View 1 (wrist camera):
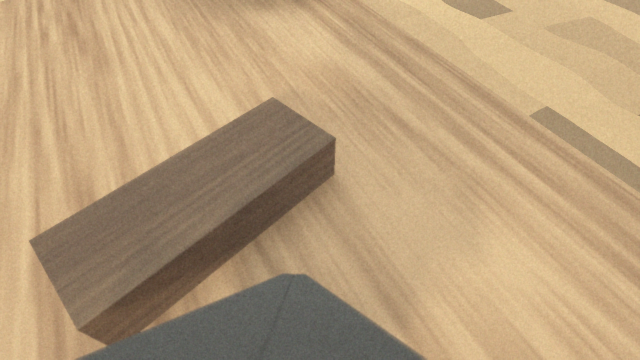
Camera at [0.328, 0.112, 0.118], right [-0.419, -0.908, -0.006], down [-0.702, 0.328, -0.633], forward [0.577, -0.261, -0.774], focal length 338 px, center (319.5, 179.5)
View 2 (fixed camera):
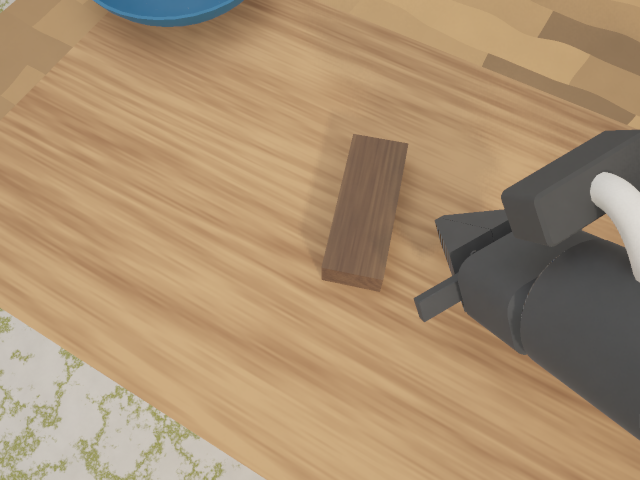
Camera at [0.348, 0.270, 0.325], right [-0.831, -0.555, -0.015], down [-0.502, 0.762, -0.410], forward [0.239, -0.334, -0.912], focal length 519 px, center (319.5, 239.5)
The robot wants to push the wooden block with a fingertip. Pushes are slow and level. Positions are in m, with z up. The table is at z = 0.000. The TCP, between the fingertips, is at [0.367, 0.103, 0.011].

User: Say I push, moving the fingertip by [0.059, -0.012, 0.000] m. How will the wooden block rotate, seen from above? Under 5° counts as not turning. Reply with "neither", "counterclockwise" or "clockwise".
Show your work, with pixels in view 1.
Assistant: The push goes from [294, 298] to [268, 163].
In view 1, it goes mostly up.
The center of mass is at [208, 201].
The push's line passes right of the center of mass.
Pushing up, right of the center of mass, turns it counterclockwise.
Answer: counterclockwise

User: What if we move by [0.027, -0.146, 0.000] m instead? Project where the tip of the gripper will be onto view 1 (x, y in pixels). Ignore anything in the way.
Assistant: [555, 119]

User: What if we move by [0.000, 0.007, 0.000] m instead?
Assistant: [273, 307]
